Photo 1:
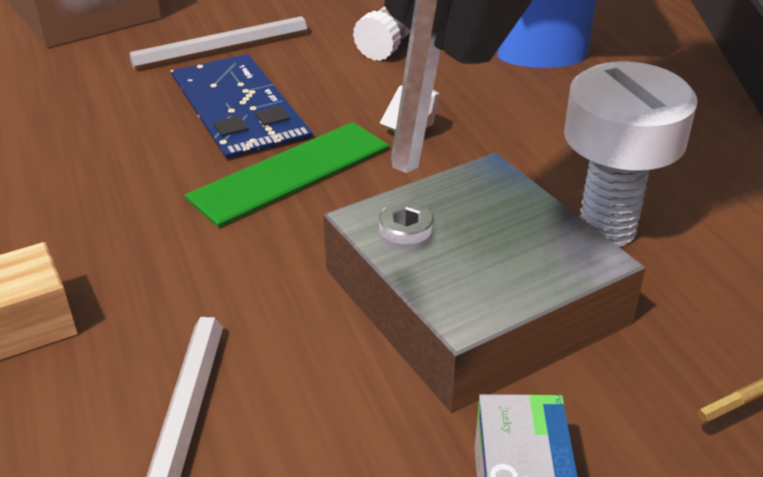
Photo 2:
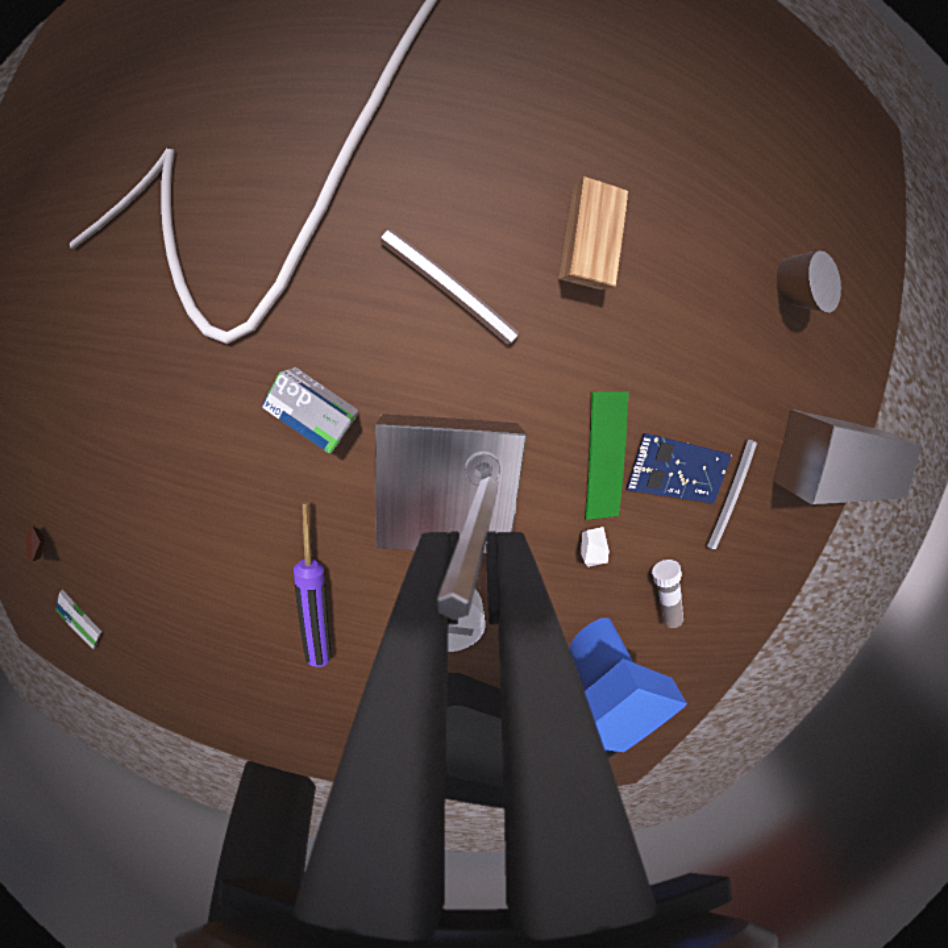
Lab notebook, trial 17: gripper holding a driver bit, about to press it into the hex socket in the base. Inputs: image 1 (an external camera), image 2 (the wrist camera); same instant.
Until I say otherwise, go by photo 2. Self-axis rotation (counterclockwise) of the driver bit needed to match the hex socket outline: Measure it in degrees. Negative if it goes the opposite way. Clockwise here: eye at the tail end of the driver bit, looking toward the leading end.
-6

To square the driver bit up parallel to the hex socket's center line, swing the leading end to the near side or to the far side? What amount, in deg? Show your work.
Leading end at (489, 485)
50 mm back along its center line: (466, 564)
If it were straight, that would be at (516, 571)
The difference has a component of 17.8 px to the near side
At about 3.59 px/mm, that's 17.8 / 3.59 = 5.0 mm
Its tail end leans asin(5.0 / 50) = 6° that way, so its leading end points to the far side
Final answer: near side, 6°

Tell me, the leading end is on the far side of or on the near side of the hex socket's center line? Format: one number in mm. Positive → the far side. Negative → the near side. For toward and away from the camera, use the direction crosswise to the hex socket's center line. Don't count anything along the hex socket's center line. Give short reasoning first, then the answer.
Photo 2: leading end at (489, 485), hex socket at (483, 470)
Photo 1: leading end at (404, 163), hex socket at (406, 216)
Let g be the gap along the axis, d the offset away from photo 2's camera, and s the offset to the right in photo 2
s ≈ 0.6 mm
In photo 2 it looks 5.4 mm out along the axis: 0.37 g + 0.93 d - 0.01 s = 5.4
In photo 1 it looks 12.2 mm out along the axis: 0.8 g + 0.5 d + 0.34 s = 12.2
Solving: g = 15.1 mm, d = -0.2 mm
Final answer: -0.2

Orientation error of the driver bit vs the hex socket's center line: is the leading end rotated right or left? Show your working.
Leading end at (489, 485)
50 mm back along its center line: (466, 564)
If it were straight, that would be at (516, 571)
The difference has a component of 45.5 px left
At about 4.45 px/mm, that's 45.5 / 4.45 = 10.2 mm
Its tail end leans asin(10.2 / 50) = 12° that way, so its leading end points right
Final answer: right
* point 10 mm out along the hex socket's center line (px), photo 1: (406, 182)
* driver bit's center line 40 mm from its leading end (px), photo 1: (429, 20)
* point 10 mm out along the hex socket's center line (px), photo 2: (486, 480)
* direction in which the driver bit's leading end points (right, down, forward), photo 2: [0.14, -0.32, 0.94]
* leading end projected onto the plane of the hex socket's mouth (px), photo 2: (484, 469)
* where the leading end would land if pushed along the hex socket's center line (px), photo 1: (403, 216)
